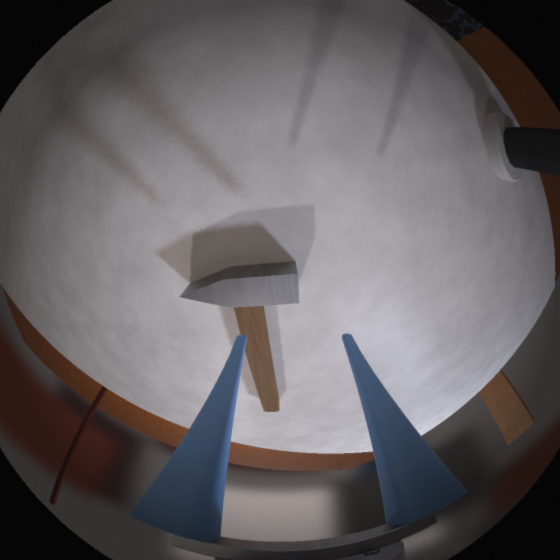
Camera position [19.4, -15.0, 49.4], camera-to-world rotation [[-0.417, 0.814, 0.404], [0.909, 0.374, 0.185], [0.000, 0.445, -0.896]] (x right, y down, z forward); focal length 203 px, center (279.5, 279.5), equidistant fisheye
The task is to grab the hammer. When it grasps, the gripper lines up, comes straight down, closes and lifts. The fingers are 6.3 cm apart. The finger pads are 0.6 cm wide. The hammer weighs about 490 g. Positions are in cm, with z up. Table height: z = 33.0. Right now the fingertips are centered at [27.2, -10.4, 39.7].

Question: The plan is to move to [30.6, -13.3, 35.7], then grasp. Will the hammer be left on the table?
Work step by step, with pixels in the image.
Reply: Open fingertips: [210, 321] and [280, 323]
Their height above the table: 2.7 cm
Way in: clear.
Between the pads: nothing. They close 0.7 cm short of it.
Answer: Yes.

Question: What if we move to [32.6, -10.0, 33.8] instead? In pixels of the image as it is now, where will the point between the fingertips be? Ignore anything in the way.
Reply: [270, 335]

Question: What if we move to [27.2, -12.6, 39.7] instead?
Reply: [263, 327]

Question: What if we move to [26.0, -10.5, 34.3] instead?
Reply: [295, 284]

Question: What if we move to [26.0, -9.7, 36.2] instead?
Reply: [307, 299]
